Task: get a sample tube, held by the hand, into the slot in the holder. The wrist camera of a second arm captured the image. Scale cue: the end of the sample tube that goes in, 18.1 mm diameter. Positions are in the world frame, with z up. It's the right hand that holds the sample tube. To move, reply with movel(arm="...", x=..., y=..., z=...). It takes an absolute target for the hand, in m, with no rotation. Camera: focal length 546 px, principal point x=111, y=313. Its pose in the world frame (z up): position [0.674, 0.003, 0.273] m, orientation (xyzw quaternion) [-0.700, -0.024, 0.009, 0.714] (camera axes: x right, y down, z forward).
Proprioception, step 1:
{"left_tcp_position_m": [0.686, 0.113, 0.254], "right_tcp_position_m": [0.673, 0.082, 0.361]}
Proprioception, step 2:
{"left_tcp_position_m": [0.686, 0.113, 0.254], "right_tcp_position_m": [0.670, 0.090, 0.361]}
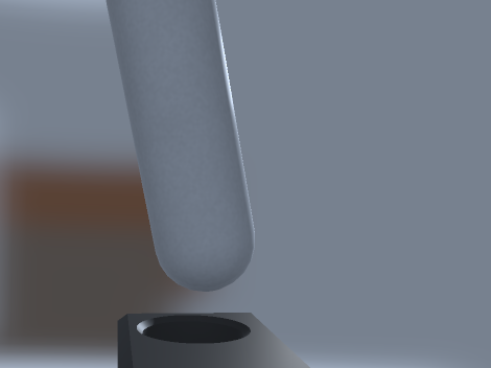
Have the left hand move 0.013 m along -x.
movel(arm="left", x=0.673, y=0.113, z=0.254)
